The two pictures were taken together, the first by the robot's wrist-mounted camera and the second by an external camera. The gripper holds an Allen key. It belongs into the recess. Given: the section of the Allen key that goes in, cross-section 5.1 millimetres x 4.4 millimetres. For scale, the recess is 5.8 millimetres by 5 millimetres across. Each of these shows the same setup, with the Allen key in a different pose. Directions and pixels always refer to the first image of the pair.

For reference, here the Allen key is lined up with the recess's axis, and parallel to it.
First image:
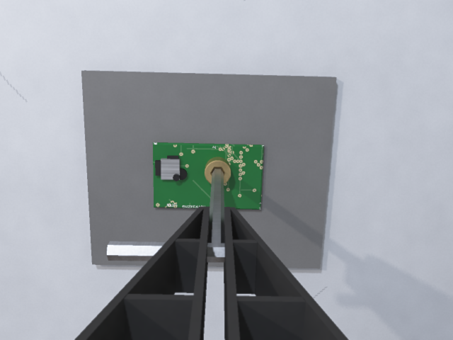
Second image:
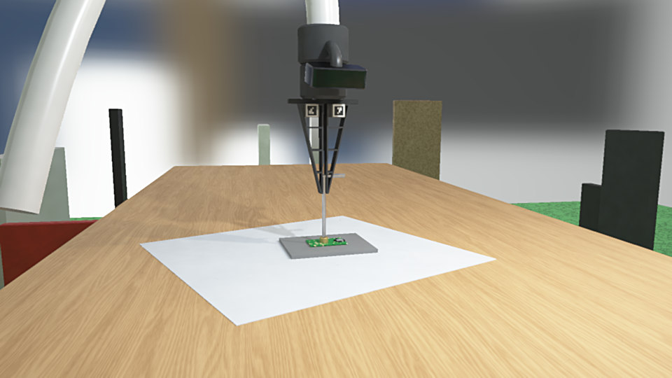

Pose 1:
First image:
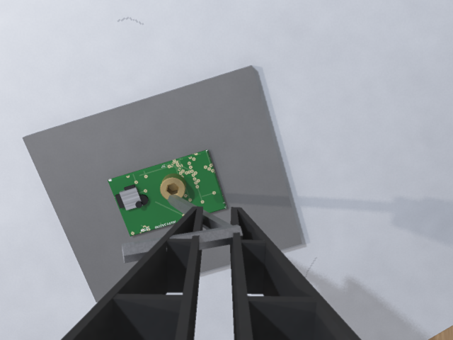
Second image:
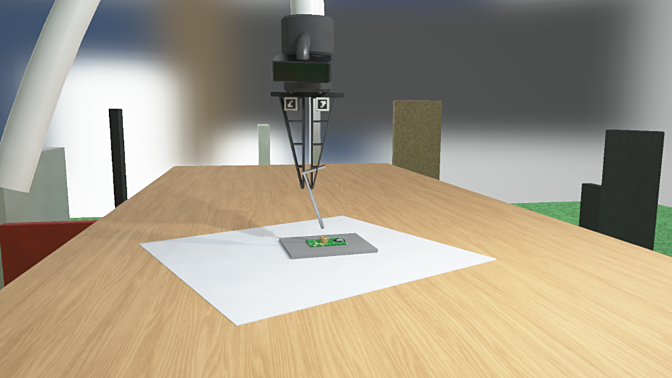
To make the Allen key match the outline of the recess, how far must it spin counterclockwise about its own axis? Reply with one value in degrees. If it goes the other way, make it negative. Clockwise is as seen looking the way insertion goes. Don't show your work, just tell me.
13
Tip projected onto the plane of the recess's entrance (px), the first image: [175, 190]

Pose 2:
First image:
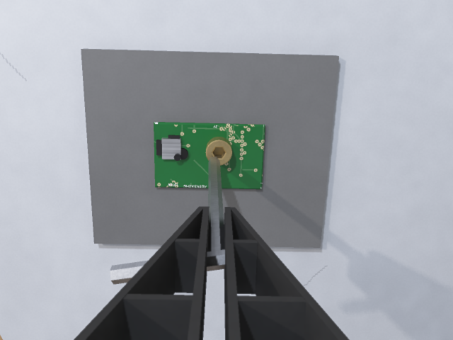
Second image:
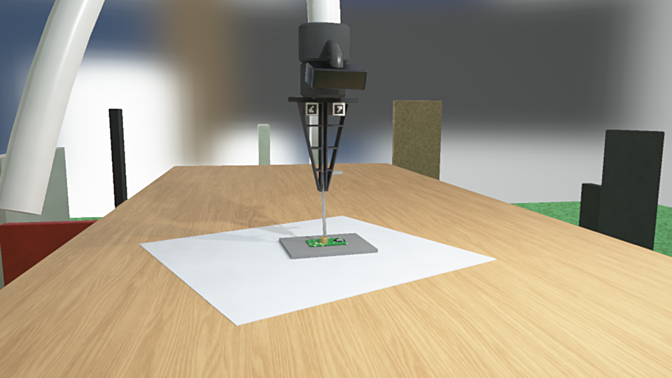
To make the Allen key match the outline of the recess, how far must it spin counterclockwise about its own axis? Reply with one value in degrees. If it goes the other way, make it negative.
-10
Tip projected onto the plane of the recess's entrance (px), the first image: [214, 159]

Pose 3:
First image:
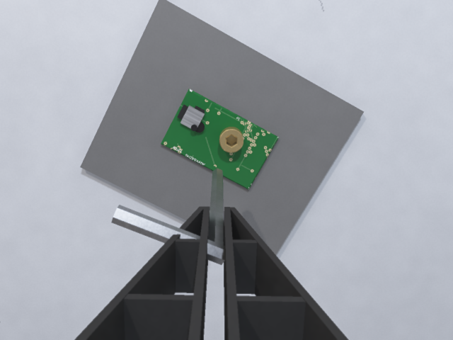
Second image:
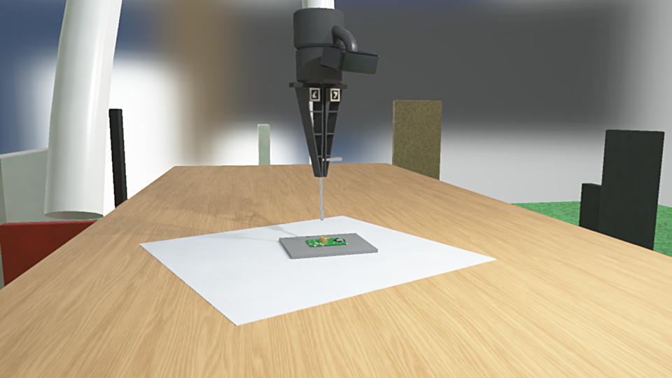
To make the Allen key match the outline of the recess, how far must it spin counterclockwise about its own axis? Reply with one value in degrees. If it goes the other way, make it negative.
-5
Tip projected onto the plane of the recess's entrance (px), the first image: [218, 162]

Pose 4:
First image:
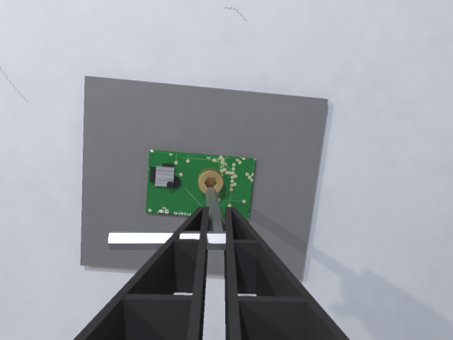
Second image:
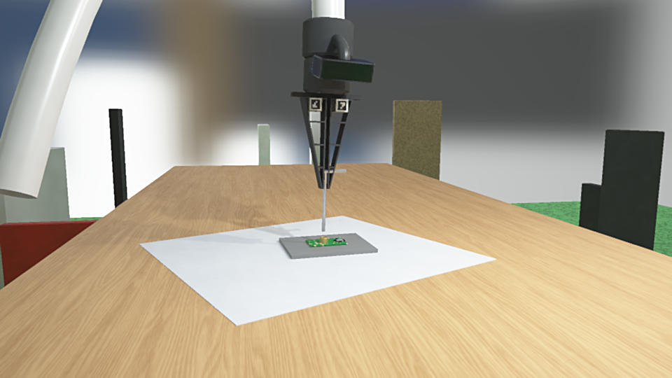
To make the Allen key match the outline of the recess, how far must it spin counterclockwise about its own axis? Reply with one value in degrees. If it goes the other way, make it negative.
-4
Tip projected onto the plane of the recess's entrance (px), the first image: [210, 187]
